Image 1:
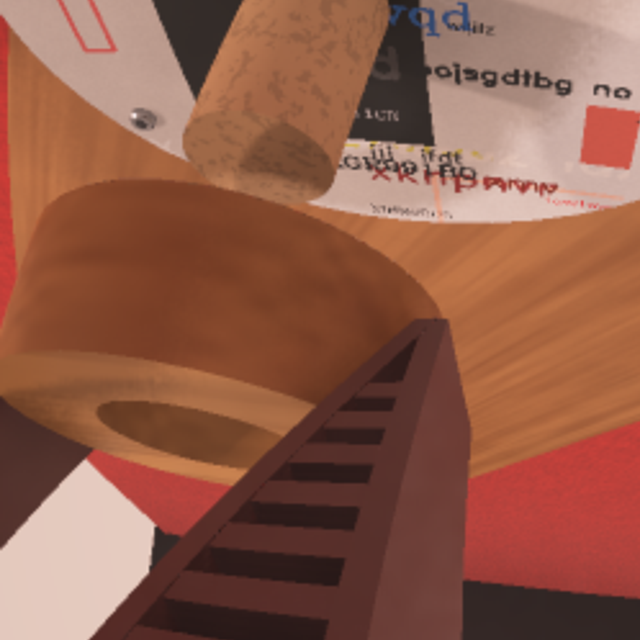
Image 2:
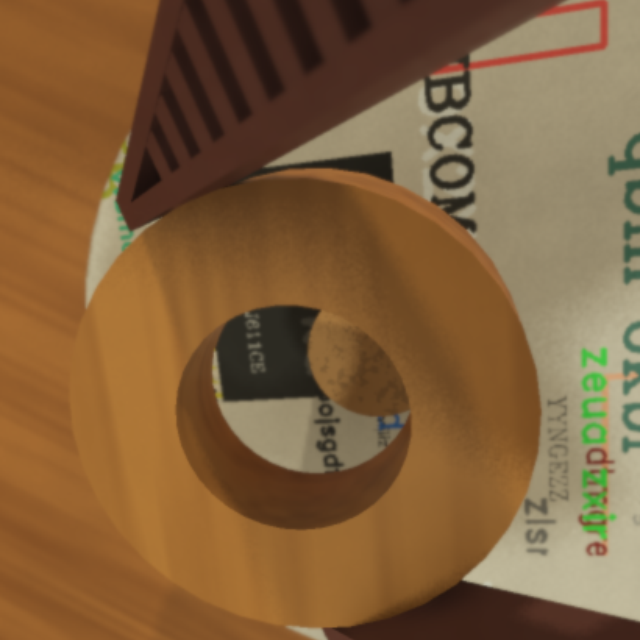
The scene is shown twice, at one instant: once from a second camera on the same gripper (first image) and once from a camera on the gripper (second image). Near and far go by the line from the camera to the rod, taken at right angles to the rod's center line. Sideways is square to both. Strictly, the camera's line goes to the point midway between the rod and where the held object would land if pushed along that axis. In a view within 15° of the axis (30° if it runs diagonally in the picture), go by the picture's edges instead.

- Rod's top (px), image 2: (376,351)
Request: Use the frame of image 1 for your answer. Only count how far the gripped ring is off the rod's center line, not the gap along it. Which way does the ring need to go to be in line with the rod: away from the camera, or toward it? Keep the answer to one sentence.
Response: It needs to go toward the camera.
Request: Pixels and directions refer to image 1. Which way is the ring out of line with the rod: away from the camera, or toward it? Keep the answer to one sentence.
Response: It is out of line away from the camera.
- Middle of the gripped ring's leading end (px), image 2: (311,378)
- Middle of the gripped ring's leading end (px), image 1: (235,299)
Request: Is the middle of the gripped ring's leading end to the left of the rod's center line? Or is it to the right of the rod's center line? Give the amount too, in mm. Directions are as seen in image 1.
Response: 3 mm right
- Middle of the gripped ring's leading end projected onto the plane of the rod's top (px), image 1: (266,193)
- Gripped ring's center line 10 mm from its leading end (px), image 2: (300,401)
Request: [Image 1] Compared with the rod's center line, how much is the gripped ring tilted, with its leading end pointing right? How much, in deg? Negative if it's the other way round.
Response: 0
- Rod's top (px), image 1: (257,160)
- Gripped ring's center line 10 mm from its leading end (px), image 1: (217,375)
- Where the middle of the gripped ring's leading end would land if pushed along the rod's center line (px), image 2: (325,350)
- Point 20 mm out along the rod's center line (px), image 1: (211,308)
